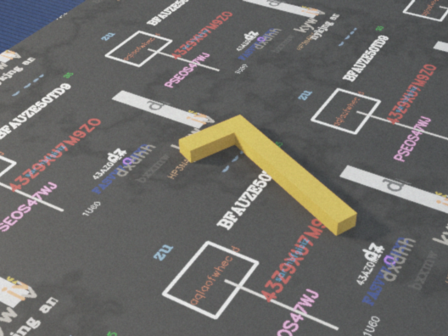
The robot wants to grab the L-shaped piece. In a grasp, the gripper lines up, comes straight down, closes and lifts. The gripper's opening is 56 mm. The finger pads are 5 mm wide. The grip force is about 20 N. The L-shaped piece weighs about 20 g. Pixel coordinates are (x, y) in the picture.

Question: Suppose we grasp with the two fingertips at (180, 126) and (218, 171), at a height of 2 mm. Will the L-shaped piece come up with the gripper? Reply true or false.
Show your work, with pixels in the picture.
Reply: Way in: clear.
The fingers overlap it by 8 mm from their tips.
Width at the pads: 14 mm
Once gripped, the pads press on it head-on.
Weight: about 20 g
Center of mass: (266, 163), 49 mm horizontally from the middle of where it's gripped
The pads can hold that.
Answer: true
